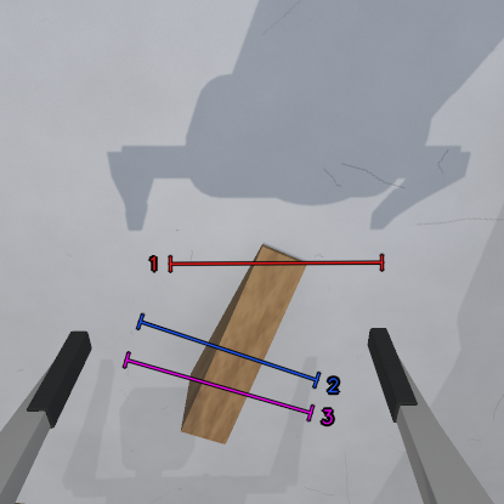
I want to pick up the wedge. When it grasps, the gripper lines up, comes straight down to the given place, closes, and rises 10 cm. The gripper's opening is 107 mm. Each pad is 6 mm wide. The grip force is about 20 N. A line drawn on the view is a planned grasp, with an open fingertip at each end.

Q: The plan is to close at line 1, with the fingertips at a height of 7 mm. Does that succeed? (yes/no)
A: no
